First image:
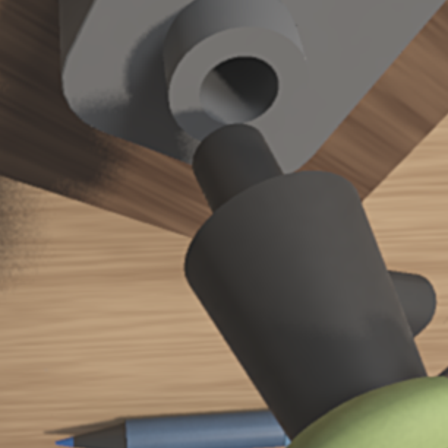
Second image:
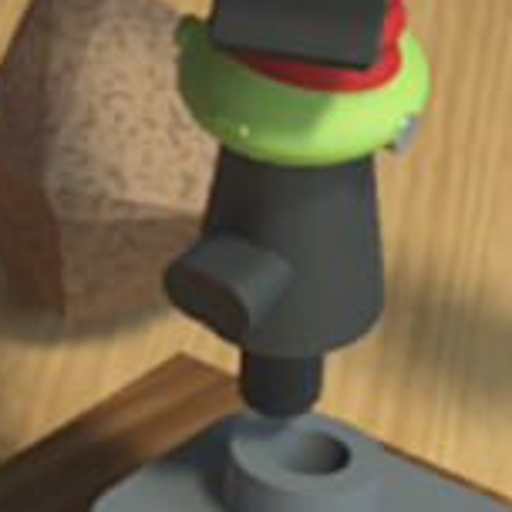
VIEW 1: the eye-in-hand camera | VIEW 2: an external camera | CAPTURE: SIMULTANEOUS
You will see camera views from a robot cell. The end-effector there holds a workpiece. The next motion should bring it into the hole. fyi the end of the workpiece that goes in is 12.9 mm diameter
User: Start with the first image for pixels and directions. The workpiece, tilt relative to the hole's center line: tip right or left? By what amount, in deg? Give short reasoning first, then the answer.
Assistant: Tip at x=227, y=153
50 mm back along its center line: x=354, y=401
If it were straight, that would be at x=276, y=406
The difference has a component of 78.0 px right
At about 7.5 px/mm, that's 78.0 / 7.5 = 10.4 mm
Its rear end leans asin(10.4 / 50) = 12° that way, so its tip points left
Answer: 12° left

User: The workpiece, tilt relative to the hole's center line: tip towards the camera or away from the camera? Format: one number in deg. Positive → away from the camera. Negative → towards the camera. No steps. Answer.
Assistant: -6

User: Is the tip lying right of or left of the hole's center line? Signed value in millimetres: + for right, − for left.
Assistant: -4.0

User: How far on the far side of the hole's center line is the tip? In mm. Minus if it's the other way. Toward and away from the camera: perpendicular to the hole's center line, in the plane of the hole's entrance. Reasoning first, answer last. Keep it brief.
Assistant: The first image: tip at x=227, y=153, hole at x=239, y=91
The second image: tip at x=279, y=390, hole at x=308, y=451
Let g be the gap along the axis, d the offset away from the first image's camera, and s the offset to the right in the first image
s ≈ -4.0 mm
In the first image it looks 8.9 mm out along the axis: 0.62 g + 0.79 d + 0.02 s = 8.9
In the second image it looks 8.6 mm out along the axis: 0.85 g - 0.12 d - 0.51 s = 8.6
Solving: g = 8.4 mm, d = 4.8 mm
Answer: 4.8
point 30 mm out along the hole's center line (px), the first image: x=267, y=221
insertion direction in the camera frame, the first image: [-0.09, -0.84, 0.54]
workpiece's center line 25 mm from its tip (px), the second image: x=288, y=266
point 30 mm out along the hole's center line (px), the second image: x=333, y=280
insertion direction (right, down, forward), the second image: [-0.07, 0.84, 0.53]
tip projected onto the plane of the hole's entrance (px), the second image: x=273, y=437
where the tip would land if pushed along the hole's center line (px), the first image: x=220, y=120
